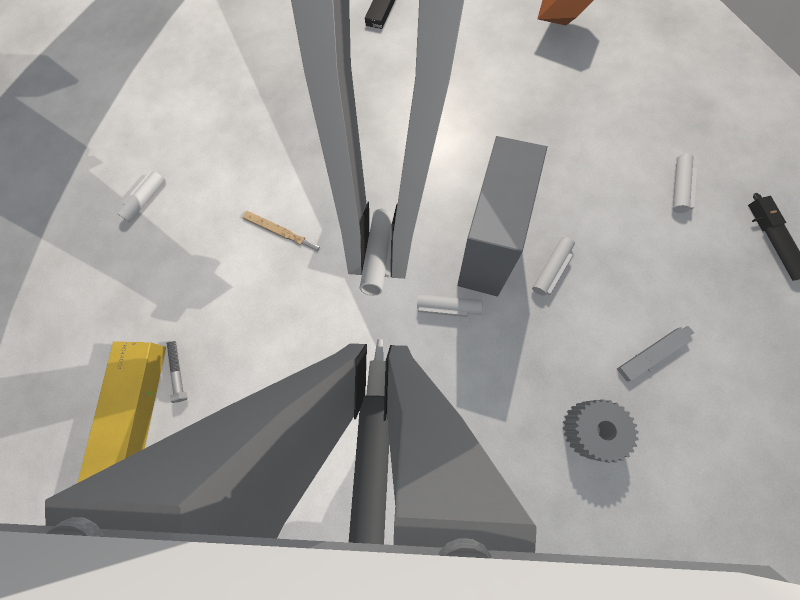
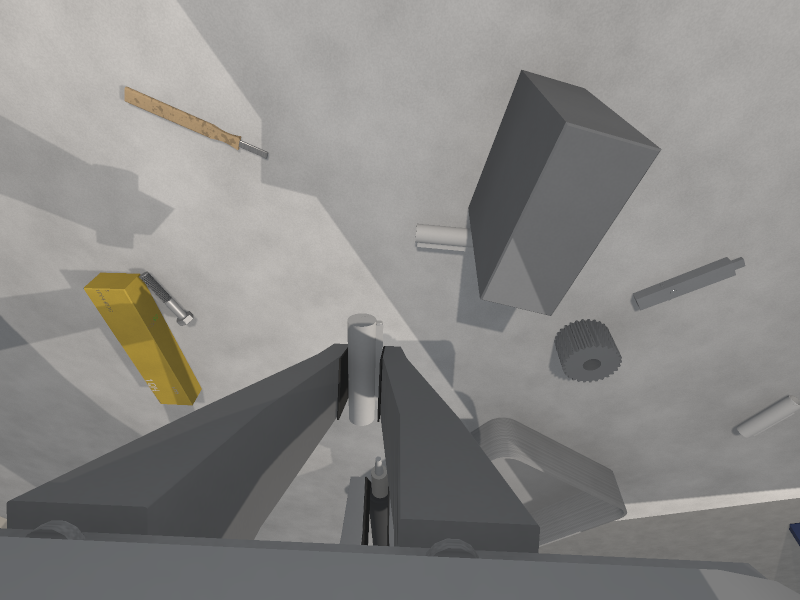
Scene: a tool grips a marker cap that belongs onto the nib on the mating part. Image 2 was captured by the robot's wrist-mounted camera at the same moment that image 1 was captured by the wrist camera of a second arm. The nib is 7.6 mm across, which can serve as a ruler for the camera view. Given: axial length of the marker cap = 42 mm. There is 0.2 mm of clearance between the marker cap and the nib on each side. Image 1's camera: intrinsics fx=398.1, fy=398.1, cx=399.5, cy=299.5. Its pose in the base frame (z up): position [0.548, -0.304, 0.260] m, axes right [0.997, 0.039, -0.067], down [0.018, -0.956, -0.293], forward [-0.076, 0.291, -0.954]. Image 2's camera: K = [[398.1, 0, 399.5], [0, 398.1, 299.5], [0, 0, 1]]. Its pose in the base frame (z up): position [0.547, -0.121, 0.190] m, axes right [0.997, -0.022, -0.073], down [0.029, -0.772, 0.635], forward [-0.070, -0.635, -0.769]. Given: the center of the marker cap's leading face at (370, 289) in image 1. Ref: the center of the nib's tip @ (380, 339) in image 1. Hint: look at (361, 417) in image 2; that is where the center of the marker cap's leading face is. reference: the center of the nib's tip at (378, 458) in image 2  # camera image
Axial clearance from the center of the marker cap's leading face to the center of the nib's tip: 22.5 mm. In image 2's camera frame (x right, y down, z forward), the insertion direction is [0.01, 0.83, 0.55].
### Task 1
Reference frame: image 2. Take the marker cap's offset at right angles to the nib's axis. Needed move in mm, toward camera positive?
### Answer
3.2 mm

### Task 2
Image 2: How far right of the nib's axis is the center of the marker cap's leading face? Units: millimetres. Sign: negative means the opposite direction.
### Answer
-5.0

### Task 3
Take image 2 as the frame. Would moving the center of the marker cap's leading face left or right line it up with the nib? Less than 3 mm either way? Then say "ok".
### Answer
right

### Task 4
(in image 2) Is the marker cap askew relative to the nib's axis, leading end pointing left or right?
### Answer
left

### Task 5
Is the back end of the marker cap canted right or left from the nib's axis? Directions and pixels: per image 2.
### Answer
right

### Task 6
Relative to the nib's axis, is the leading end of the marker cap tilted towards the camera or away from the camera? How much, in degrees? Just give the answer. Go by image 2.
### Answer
8.3 degrees towards

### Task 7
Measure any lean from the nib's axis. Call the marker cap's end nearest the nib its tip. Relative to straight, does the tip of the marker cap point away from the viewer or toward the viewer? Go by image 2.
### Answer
toward
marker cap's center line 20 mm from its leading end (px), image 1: (377, 252)
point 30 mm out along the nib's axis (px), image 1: (384, 271)
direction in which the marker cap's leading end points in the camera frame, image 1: [-0.10, 0.85, -0.52]
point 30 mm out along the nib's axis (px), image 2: (374, 408)
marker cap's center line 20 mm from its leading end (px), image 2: (361, 374)
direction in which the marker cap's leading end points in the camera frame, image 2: [-0.04, 0.91, 0.42]
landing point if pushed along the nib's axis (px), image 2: (365, 453)
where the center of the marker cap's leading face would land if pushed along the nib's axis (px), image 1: (366, 341)

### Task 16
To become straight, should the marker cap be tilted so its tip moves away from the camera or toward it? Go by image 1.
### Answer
It should be tilted so its tip moves away from the camera.

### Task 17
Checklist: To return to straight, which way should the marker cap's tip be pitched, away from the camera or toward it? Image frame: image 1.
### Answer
The tip should be pitched 8.6° away from the camera.
